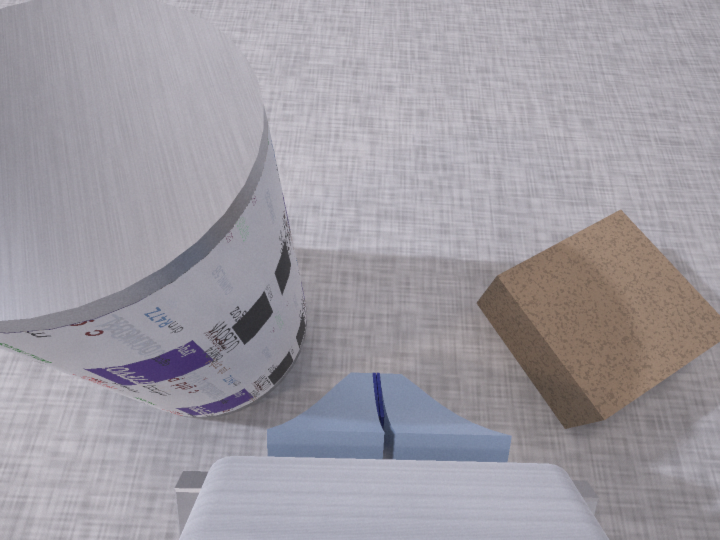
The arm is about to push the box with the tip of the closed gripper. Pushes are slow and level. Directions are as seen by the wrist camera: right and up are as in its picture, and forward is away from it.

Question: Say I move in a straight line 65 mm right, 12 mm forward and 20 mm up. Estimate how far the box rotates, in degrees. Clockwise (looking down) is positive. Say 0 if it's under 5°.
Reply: 0
